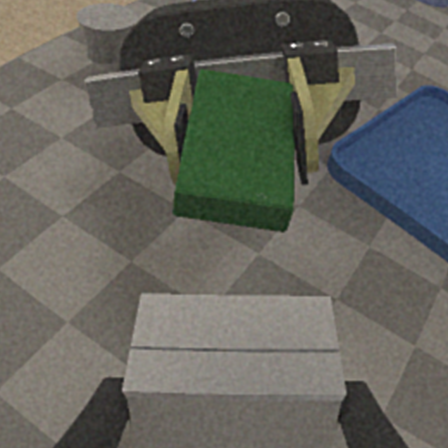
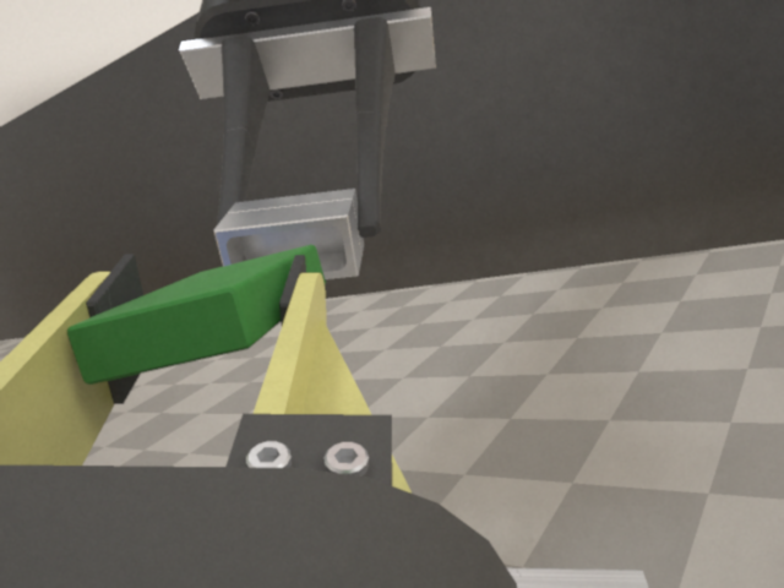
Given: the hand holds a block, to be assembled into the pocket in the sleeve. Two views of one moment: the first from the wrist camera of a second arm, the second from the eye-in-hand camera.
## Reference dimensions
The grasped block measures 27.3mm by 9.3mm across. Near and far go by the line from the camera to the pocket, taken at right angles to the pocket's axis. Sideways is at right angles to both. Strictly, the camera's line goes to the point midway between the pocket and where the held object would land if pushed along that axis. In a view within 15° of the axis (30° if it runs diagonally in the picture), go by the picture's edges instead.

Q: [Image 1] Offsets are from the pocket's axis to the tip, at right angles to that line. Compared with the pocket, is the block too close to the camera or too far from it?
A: Too close

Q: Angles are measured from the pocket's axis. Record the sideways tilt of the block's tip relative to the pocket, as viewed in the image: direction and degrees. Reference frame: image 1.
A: Left, 3.4°

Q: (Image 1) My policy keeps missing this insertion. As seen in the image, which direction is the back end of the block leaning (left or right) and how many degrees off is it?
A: Right, 3.4 degrees

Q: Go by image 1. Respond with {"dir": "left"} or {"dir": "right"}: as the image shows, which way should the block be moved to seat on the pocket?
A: {"dir": "right"}

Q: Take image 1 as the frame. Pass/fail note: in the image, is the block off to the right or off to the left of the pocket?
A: Off to the left

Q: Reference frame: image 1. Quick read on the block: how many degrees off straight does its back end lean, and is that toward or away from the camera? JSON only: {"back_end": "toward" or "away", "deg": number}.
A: {"back_end": "toward", "deg": 14.6}

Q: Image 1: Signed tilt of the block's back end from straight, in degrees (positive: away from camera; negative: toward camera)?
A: -14.6°

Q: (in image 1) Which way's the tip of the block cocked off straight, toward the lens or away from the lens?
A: Away
